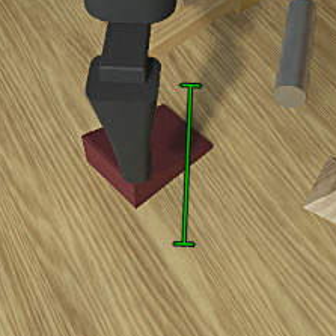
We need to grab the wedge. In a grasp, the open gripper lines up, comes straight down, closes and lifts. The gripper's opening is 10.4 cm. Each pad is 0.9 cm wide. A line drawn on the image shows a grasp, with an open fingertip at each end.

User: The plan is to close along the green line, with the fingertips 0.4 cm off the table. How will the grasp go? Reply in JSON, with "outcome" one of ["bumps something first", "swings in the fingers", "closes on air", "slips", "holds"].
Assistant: {"outcome": "slips"}
